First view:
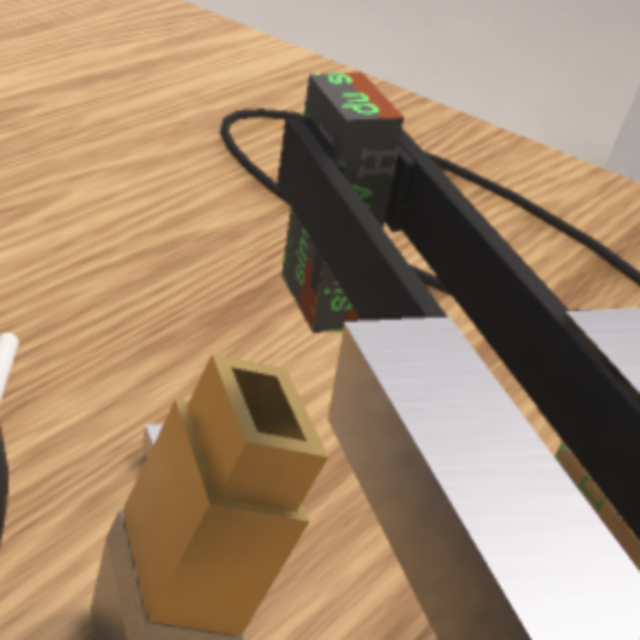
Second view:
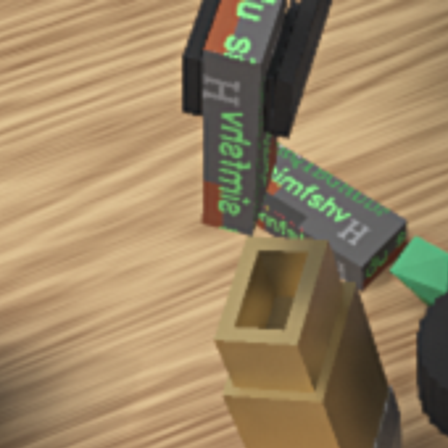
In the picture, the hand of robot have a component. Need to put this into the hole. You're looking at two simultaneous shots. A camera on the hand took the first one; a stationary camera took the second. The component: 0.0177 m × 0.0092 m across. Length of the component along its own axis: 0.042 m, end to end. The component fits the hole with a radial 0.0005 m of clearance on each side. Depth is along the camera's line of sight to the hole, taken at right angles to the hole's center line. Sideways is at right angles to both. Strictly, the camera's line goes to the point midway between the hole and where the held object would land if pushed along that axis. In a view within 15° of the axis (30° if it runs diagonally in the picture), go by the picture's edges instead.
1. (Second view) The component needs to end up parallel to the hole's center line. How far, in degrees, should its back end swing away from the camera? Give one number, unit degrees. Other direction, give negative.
9
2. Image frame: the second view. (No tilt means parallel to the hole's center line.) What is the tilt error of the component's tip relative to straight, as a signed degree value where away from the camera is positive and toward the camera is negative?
+9°
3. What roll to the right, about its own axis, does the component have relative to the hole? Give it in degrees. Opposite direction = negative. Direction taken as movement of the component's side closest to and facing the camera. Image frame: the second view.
0
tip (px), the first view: [320, 301]
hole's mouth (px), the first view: [267, 402]
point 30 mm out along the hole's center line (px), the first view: [332, 280]
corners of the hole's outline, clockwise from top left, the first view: [230, 366], [276, 376], [307, 441], [257, 432]
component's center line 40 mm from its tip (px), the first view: [352, 105]
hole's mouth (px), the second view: [271, 289]
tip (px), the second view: [239, 191]
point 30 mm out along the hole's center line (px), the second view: [229, 176]
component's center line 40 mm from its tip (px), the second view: [246, 24]
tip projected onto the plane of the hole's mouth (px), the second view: [275, 286]
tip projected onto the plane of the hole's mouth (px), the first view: [266, 405]
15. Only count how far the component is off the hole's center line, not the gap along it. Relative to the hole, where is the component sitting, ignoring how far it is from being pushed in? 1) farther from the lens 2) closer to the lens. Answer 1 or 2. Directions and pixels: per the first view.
2
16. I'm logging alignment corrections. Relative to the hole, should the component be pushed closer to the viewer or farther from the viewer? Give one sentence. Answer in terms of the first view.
It should be pushed farther from the viewer.
